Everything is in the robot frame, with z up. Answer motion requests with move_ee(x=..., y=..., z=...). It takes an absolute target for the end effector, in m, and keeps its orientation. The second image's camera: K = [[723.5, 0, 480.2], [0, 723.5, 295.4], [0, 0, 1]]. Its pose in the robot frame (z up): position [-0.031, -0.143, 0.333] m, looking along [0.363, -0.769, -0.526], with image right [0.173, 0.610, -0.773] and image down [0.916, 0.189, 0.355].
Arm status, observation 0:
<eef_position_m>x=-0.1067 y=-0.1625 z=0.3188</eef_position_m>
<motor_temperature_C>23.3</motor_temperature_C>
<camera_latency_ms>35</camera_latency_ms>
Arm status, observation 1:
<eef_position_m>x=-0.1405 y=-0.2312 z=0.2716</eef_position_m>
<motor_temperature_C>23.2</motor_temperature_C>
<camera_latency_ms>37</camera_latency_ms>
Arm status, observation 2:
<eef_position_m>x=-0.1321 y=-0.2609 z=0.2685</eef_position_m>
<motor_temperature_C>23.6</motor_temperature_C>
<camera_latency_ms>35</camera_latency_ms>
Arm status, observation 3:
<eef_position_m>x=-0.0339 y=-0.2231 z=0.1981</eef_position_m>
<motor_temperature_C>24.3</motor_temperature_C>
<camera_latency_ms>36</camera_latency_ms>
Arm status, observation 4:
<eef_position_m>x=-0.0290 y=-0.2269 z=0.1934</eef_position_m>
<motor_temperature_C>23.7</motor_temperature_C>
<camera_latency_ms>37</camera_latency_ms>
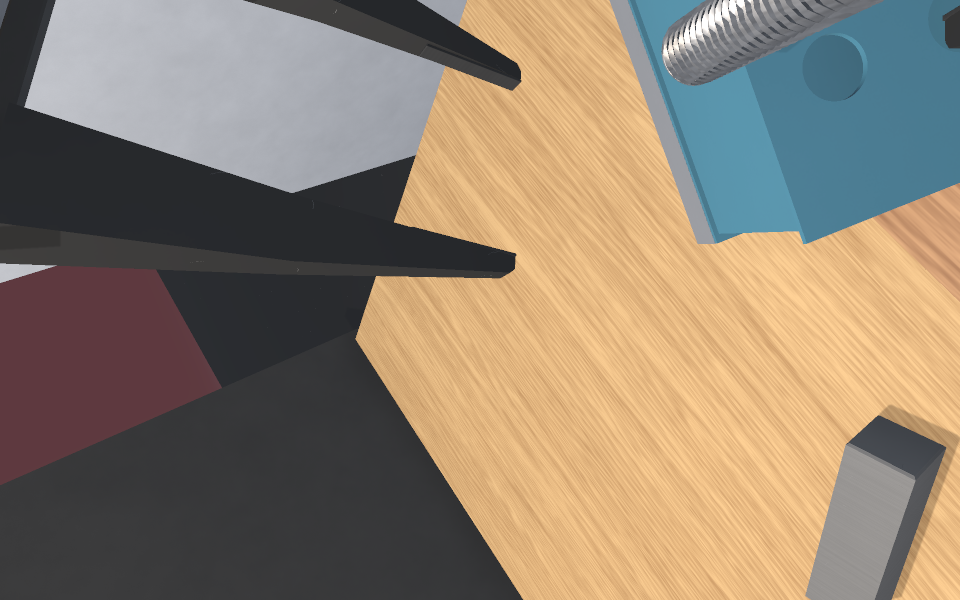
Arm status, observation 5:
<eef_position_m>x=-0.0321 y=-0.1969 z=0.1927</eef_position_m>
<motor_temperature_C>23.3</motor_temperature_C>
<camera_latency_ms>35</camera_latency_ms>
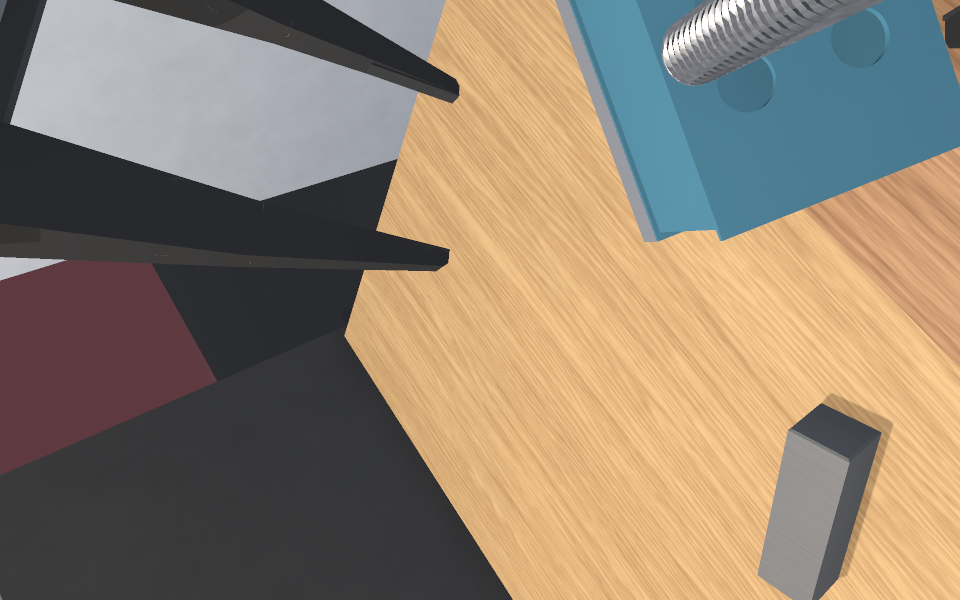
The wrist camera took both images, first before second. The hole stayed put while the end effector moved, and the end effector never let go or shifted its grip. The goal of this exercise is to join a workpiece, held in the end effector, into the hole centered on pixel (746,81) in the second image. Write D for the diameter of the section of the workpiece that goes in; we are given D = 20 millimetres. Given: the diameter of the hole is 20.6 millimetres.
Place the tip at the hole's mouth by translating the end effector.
move_ee(x=-0.0158, y=-0.2082, z=0.1494)
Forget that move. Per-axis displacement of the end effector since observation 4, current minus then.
x=-0.0031 y=0.0300 z=-0.0007
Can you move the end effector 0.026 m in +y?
move_ee(x=-0.0321, y=-0.1709, z=0.1927)
